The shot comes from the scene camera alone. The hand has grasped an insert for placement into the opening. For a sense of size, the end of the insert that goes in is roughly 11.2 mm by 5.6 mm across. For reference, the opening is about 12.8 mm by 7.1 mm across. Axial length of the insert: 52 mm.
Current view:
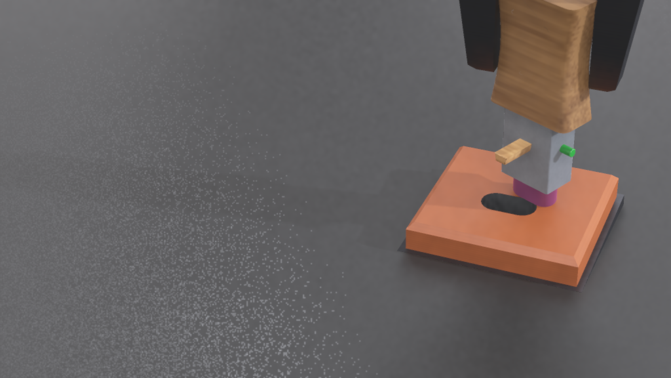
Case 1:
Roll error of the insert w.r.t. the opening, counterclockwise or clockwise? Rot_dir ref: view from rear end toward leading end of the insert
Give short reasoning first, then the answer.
Across its leading end, its midline runs from (516, 186) to (552, 204)
Matched to the opening, that would run from (512, 191) to (556, 200)
So it's rolled about 24° clockwise
Final answer: clockwise
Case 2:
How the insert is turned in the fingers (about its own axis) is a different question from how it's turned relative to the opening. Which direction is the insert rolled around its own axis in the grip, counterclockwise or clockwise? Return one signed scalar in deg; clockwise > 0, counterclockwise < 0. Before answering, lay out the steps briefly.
Across its leading end, its midline runs from (516, 186) to (552, 204)
Square in the fingers, that would run from (512, 191) to (556, 200)
So it's rolled about 24° clockwise
Final answer: 24
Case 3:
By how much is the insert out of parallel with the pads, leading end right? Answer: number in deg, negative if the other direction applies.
0
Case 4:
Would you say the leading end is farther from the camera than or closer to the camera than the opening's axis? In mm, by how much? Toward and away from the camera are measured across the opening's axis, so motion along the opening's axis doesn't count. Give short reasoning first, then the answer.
Leading end at (534, 195), opening at (508, 204)
Gap along the axis ≈ 0.2 mm
Pushed straight in, it lands at (534, 196)
Its miss has a component of 9.4 px farther from the camera
Scale that way ≈ 2.43 px/mm
Offset = 9.4 / 2.43 = 3.9 mm
Final answer: 3.9 mm farther
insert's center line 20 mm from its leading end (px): (539, 120)
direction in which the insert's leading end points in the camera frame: [0.03, 0.83, 0.55]
